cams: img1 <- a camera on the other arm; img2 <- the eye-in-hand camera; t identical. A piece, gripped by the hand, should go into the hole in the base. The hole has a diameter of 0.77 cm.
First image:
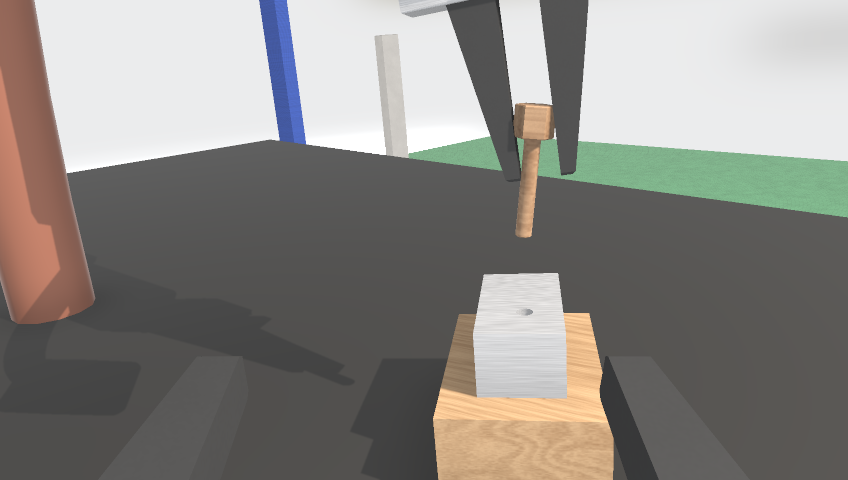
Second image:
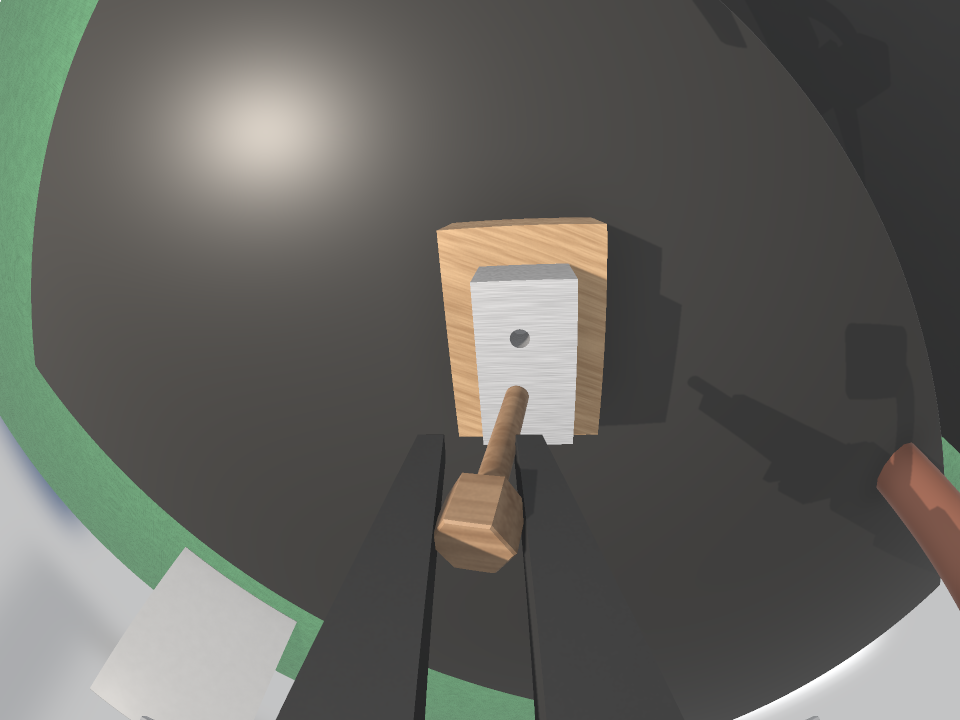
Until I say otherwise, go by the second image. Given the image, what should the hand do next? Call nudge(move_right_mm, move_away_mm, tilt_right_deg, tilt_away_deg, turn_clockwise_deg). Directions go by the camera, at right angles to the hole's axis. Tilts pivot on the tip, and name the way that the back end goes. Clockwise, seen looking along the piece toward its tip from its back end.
nudge(0.2, -4.6, 7, -1, 0)
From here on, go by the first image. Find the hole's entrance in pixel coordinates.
[524, 312]
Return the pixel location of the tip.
[523, 235]
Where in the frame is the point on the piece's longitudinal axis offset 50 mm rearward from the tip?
[534, 122]
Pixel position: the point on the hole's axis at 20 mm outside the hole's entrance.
[523, 270]
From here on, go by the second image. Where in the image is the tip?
[517, 395]
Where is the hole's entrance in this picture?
[519, 338]
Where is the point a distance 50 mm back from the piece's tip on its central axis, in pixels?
[479, 520]
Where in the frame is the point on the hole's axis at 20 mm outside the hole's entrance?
[519, 360]
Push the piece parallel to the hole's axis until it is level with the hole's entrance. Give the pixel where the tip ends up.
[518, 349]
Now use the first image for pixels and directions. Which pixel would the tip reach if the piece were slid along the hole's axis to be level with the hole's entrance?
[525, 307]
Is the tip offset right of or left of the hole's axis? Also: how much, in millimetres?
right, 0.6 mm
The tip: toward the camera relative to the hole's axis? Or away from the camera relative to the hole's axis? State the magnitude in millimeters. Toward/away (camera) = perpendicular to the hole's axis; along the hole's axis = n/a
away, 4.5 mm
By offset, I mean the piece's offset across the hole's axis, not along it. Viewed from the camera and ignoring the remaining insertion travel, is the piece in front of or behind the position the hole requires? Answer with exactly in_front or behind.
behind
